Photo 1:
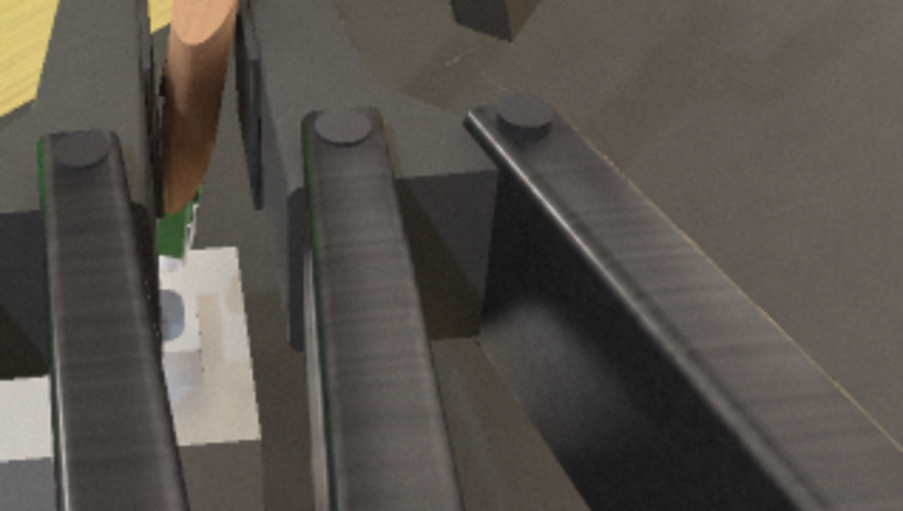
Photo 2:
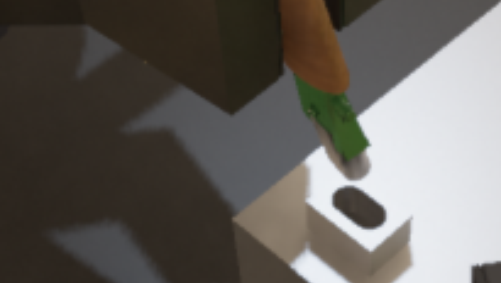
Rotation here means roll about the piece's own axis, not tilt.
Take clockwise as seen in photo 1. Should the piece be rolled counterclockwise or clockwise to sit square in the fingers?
Counterclockwise

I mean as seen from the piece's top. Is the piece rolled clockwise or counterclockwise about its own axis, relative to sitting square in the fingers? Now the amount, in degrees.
17 degrees clockwise
